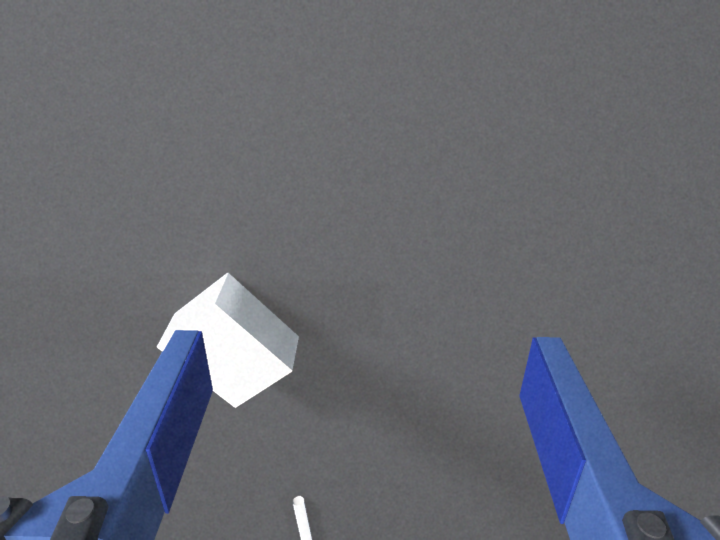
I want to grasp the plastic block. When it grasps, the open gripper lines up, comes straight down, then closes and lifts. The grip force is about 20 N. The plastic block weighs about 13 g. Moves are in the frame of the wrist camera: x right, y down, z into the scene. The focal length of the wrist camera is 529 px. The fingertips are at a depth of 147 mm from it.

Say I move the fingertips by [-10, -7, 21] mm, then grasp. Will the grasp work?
No.

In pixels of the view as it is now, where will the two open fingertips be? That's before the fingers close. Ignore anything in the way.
[196, 328] and [473, 334]

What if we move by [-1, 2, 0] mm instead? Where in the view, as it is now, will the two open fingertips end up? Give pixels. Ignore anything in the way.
[206, 366] and [523, 373]

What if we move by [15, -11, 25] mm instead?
[275, 314] and [547, 320]

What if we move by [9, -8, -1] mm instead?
[238, 332] and [557, 339]

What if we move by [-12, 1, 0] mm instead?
[166, 365] and [483, 372]

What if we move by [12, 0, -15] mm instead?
[237, 371] and [592, 379]

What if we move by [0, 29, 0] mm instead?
[208, 463] and [525, 471]

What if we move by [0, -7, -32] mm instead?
[166, 352] and [572, 360]
